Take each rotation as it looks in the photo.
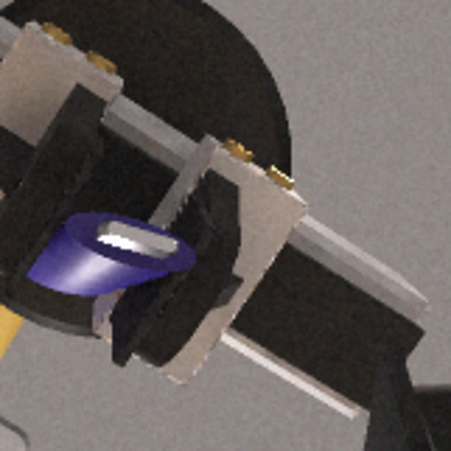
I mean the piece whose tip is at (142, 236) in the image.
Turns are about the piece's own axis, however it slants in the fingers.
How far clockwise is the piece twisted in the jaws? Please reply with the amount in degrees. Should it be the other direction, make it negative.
-16
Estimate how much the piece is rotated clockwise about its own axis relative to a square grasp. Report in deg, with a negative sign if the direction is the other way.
-16
